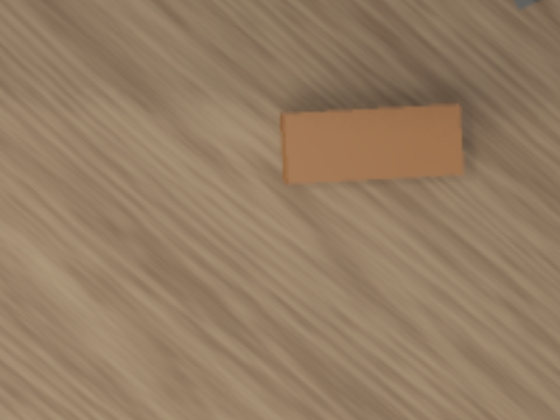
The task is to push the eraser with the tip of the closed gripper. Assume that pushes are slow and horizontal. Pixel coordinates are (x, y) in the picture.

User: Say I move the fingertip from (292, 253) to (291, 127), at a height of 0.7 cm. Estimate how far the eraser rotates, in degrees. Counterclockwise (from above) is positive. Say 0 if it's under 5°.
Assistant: -42
